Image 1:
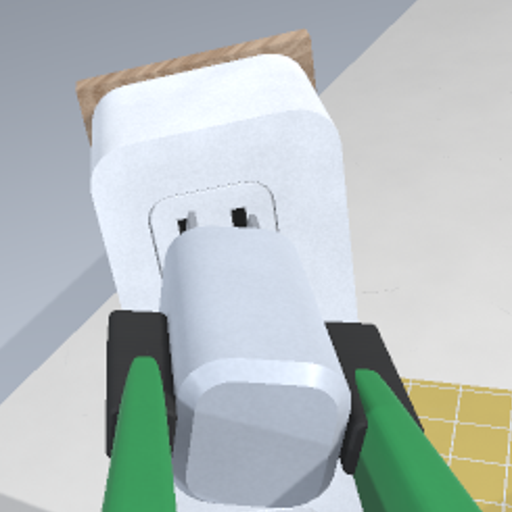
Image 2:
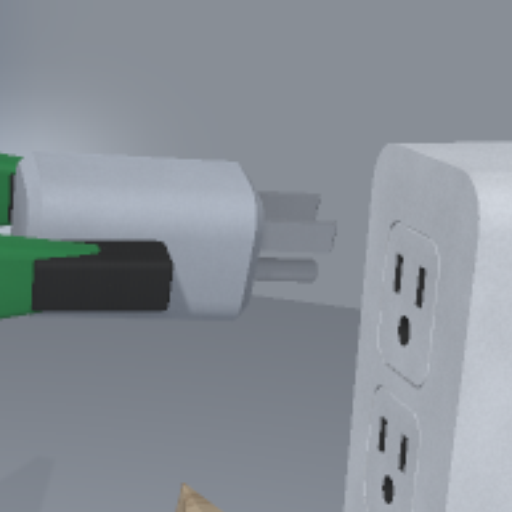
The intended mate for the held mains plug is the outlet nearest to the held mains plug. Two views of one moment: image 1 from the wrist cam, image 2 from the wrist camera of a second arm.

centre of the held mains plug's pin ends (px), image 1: (217, 246)
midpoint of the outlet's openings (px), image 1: (216, 245)
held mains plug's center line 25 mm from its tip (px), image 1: (230, 309)
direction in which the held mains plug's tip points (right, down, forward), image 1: [0.09, -0.48, 0.87]
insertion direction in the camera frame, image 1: [0.07, -0.53, 0.85]
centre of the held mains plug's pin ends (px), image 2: (320, 245)
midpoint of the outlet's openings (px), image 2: (406, 304)
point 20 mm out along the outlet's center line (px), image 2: (319, 306)
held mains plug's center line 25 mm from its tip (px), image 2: (205, 241)
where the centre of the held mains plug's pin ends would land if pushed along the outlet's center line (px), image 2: (412, 243)
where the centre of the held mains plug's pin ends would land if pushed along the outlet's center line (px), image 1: (207, 200)
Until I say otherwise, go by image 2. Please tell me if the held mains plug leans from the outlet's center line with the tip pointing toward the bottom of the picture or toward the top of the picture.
down
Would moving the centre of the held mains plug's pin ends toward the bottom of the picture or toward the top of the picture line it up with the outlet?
down
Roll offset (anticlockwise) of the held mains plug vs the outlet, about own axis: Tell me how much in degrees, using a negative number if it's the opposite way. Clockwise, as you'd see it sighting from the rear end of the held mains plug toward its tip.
-16
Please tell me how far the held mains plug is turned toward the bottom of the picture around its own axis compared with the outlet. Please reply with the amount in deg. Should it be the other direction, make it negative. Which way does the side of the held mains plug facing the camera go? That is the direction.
+16
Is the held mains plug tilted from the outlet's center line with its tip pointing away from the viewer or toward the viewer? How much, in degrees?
1° away
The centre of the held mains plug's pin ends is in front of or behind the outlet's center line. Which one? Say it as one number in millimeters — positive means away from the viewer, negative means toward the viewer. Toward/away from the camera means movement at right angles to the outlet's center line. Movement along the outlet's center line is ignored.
-2.7
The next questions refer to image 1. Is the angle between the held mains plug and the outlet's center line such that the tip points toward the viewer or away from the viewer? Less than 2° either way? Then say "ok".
away
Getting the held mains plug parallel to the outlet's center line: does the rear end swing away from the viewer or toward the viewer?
away
